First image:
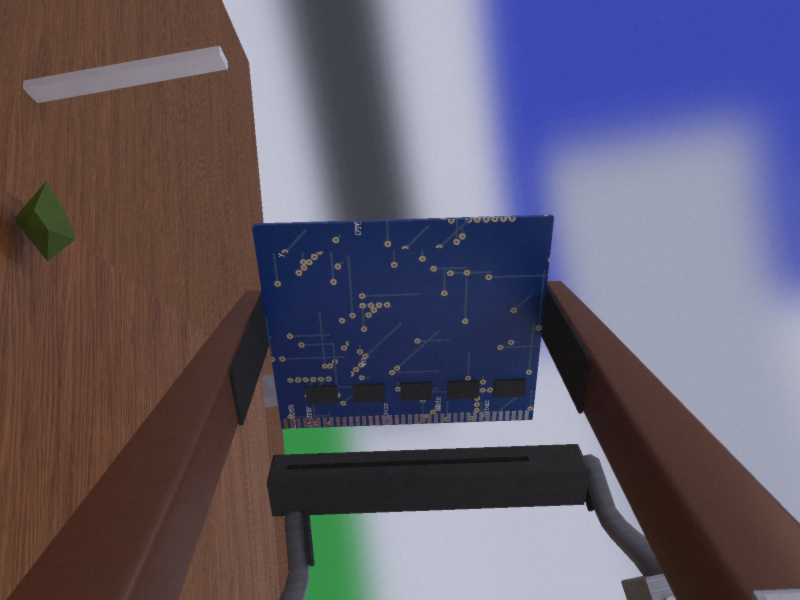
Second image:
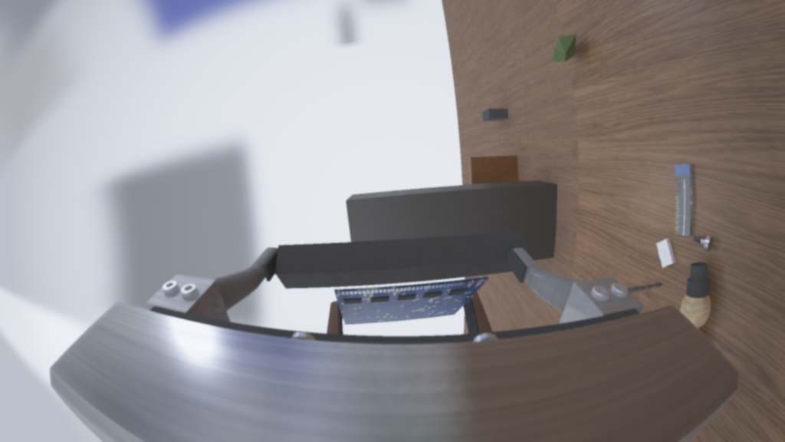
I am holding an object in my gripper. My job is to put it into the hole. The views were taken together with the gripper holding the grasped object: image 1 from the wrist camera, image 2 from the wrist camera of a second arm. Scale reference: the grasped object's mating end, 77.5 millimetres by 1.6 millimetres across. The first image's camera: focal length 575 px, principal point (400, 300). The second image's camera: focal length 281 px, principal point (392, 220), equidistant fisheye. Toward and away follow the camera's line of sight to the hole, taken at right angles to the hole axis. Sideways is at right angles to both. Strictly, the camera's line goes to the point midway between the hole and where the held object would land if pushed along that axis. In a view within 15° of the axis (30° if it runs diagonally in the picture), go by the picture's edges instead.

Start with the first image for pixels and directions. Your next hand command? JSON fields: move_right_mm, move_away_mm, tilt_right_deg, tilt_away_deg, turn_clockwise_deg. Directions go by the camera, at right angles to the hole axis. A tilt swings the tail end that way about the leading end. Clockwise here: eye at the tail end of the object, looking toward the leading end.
{"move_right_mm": 0.0, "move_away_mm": 0.0, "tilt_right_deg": 0, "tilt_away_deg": 0, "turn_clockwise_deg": 0}
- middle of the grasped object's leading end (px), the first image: (407, 423)
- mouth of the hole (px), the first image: (408, 462)
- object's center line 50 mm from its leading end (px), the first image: (404, 276)
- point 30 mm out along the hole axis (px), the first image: (406, 386)
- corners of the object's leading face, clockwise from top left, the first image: (287, 425), (525, 417), (527, 420), (287, 429)
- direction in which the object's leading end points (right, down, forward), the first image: [0.02, 0.89, 0.46]
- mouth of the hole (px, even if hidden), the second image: (421, 271)
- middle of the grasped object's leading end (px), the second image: (415, 285)
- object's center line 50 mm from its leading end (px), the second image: (403, 313)
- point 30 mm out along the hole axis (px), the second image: (411, 294)
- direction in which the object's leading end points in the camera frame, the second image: [0.08, -0.57, -0.82]
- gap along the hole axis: 16 mm
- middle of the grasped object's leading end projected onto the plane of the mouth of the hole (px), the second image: (421, 271)
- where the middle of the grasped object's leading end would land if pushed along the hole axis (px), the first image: (408, 462)
